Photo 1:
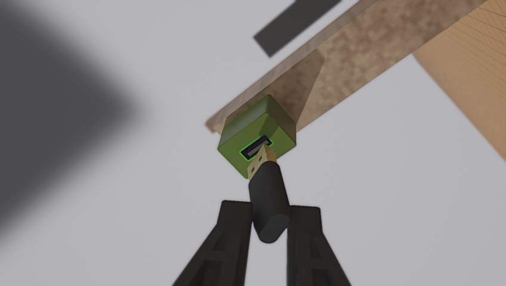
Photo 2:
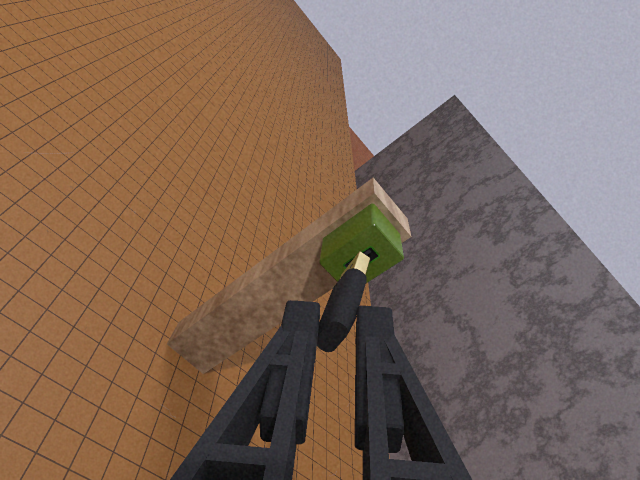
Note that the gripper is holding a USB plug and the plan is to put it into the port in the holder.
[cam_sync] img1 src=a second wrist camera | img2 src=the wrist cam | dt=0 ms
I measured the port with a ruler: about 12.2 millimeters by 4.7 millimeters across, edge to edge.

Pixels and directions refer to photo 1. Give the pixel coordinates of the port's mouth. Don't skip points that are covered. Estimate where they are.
[256, 147]
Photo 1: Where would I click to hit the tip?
[260, 158]
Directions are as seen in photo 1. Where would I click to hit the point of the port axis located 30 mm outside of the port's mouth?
[249, 193]
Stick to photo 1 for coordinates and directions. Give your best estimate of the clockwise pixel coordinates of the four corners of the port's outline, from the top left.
[240, 152], [264, 134], [272, 143], [248, 160]
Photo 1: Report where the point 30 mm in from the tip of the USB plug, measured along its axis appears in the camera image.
[270, 209]
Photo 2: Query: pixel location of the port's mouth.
[361, 260]
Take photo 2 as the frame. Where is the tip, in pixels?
[355, 266]
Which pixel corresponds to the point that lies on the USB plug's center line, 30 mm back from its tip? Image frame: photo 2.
[338, 317]
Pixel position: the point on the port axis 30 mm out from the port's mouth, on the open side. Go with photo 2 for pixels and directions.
[361, 311]
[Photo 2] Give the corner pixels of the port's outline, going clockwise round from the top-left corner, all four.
[343, 265], [370, 246], [378, 256], [352, 273]
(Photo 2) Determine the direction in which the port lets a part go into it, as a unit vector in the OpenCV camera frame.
[0.08, -0.48, 0.88]
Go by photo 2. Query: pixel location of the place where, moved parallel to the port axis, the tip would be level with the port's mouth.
[355, 257]
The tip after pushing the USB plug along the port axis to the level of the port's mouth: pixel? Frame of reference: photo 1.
[261, 150]
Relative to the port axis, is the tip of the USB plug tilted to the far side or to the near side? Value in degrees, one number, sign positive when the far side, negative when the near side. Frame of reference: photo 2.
1
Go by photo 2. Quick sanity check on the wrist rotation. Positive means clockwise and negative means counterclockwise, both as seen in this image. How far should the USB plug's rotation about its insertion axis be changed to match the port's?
19°
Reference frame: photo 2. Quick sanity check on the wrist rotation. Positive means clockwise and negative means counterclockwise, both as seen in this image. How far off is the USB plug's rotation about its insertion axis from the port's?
-19°
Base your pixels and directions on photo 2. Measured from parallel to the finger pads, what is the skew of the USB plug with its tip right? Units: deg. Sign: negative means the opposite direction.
9
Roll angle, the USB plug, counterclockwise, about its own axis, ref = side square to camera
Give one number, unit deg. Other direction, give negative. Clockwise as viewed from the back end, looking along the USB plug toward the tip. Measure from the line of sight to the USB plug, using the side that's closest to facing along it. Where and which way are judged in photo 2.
-17
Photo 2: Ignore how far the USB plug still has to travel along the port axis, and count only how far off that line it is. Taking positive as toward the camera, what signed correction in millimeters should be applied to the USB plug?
-1.2 mm
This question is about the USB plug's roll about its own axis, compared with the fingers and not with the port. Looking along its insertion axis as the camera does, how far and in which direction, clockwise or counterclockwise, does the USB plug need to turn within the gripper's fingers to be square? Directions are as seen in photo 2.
It needs to turn 29° counterclockwise in the fingers.
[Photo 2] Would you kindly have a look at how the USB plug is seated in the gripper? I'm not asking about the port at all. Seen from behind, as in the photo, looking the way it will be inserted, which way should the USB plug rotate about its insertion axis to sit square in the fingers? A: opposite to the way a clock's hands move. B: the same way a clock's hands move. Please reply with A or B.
A
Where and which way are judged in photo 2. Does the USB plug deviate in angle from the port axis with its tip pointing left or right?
right
